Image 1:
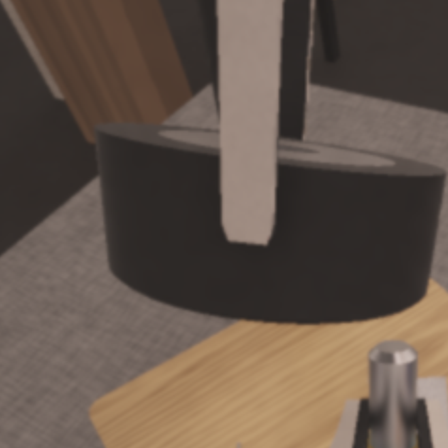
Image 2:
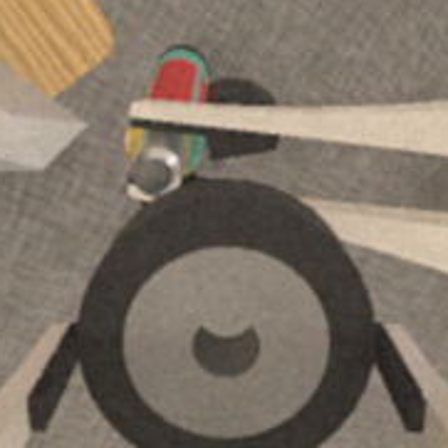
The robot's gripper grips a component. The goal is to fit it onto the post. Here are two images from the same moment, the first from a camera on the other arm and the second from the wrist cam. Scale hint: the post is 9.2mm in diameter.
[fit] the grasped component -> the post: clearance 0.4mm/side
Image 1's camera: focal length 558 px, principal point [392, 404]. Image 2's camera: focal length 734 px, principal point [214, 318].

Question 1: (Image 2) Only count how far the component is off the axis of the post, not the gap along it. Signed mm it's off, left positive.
-14.1 mm

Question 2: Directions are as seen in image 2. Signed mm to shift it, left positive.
14.1 mm

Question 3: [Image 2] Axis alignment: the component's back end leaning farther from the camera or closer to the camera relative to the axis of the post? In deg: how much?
closer, 7°

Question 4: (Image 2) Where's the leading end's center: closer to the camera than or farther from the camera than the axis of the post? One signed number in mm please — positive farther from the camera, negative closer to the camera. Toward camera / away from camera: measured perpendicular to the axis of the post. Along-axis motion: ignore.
+16.4

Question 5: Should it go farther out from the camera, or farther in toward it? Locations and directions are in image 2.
Farther in toward the camera, 16.4 mm.

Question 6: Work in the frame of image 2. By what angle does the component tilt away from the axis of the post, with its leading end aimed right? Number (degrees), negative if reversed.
+1
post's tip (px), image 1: [392, 346]
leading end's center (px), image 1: [277, 273]
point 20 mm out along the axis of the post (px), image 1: [392, 232]
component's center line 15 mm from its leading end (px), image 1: [281, 160]
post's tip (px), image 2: [155, 175]
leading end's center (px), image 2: [226, 308]
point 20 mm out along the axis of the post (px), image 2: [146, 213]
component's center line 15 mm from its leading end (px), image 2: [226, 342]
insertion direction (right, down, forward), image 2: [0.00, -0.47, 0.88]
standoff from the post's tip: 17.1 mm
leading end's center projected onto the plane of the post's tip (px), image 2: [225, 267]
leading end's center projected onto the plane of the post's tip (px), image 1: [288, 379]
